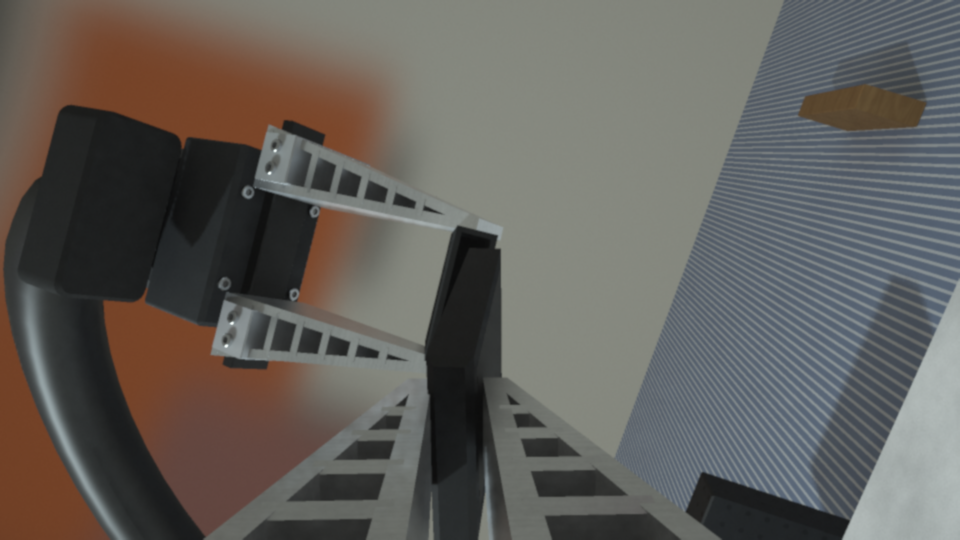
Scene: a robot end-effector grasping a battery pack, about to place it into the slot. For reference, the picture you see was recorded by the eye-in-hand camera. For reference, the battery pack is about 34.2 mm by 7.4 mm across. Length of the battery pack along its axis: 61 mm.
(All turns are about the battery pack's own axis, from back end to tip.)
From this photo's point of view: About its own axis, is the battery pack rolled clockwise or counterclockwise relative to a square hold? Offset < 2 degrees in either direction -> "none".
none
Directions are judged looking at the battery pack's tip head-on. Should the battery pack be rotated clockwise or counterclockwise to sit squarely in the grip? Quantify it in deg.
1 degree counterclockwise
